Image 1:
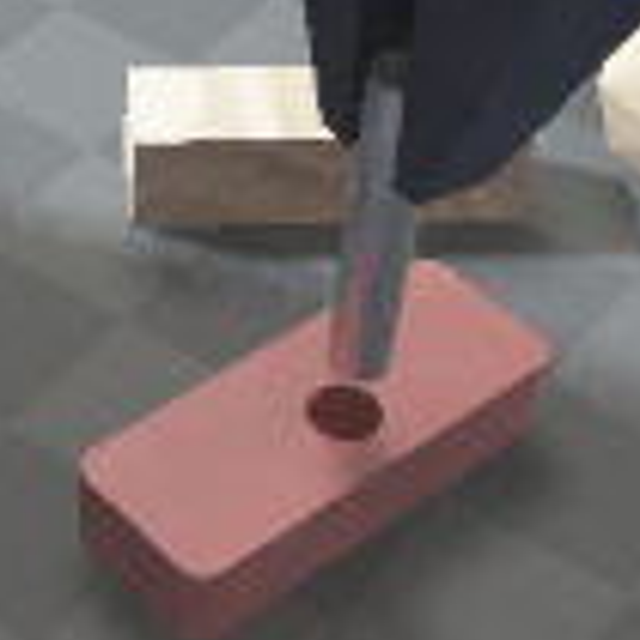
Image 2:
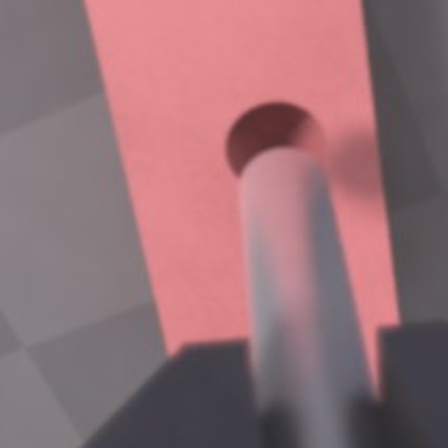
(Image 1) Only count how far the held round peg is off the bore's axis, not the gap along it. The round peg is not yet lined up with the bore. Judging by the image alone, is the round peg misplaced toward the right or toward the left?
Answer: Toward the right
